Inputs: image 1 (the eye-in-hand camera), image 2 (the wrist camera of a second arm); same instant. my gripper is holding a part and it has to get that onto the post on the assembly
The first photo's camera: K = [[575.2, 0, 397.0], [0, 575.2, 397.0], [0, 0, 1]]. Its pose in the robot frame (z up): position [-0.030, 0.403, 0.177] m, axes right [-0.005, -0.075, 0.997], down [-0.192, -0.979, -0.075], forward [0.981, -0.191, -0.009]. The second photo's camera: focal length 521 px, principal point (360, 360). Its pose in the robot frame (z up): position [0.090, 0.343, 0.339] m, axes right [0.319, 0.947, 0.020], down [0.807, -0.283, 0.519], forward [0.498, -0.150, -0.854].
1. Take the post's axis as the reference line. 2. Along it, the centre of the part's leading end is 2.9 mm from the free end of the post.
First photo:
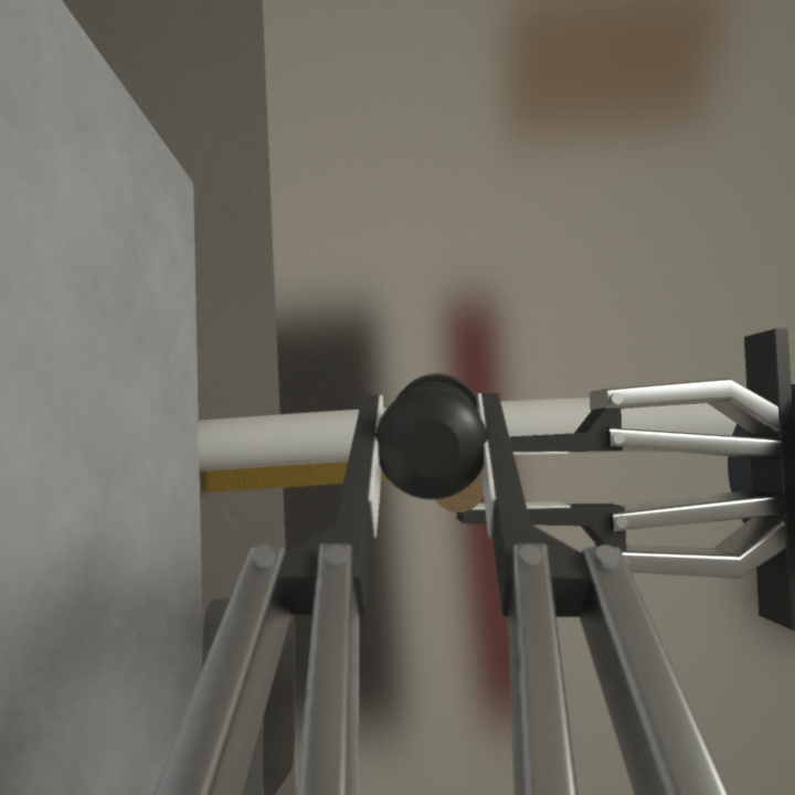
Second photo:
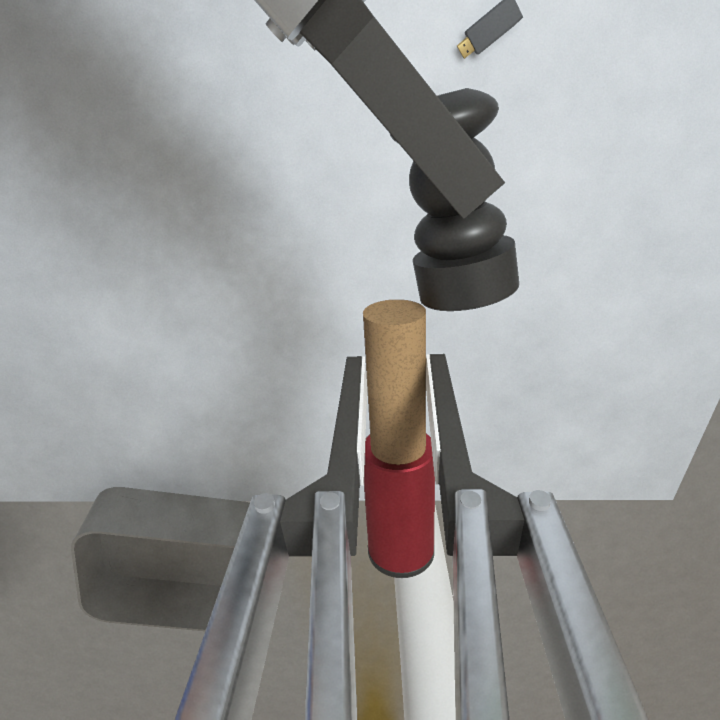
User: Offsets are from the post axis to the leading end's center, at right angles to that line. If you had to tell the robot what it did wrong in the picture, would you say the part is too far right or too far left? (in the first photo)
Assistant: I'd say it's too far left.
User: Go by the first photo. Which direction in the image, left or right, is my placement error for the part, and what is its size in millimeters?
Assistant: Left, 7 mm
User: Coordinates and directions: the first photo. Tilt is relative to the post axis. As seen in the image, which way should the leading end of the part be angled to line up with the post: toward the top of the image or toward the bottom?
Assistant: bottom
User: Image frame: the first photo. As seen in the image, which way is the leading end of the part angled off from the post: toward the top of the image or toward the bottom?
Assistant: top
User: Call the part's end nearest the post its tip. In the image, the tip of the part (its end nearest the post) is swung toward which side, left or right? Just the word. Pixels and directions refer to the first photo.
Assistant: right
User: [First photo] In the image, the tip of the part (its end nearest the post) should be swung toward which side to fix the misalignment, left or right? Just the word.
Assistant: left
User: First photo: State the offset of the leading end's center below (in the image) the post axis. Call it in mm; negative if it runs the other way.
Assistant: -23
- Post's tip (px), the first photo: (457, 484)
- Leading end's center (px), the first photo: (437, 417)
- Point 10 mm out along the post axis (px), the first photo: (459, 486)
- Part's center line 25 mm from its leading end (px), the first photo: (434, 428)
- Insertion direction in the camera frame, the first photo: [0.06, 0.07, 1.00]
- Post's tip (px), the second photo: (394, 311)
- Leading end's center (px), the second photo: (468, 291)
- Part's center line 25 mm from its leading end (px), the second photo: (456, 212)
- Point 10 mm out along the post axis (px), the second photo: (393, 280)
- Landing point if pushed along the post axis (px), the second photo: (468, 300)
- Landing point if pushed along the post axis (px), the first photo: (437, 417)
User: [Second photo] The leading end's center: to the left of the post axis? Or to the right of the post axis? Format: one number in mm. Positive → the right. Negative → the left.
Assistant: 23
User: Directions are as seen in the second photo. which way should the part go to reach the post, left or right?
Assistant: left
